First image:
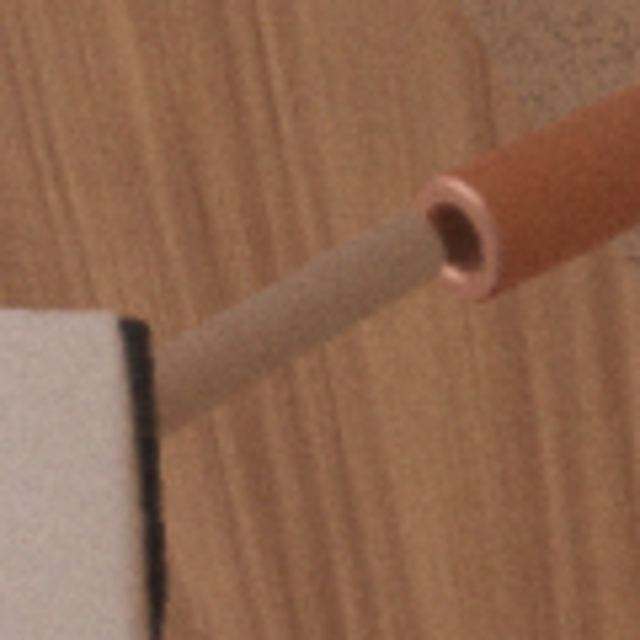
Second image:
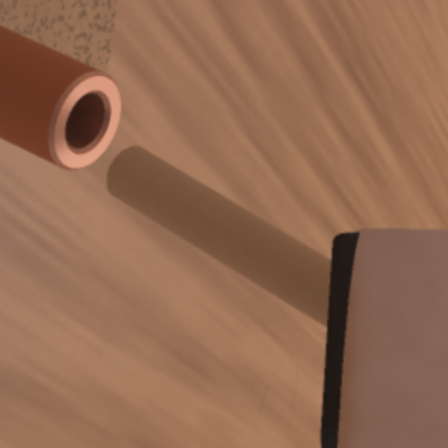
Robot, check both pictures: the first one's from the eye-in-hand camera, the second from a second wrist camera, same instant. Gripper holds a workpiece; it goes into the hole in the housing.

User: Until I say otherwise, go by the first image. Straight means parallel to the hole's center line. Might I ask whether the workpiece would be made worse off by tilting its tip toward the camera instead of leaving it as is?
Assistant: No
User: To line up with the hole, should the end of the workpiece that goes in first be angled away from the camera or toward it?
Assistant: toward
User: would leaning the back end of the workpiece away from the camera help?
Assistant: yes
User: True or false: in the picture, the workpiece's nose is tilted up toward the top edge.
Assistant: True
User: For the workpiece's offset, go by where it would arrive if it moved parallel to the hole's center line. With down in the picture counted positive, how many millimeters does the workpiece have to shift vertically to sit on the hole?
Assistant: 1.1 mm
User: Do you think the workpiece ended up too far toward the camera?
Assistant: Yes
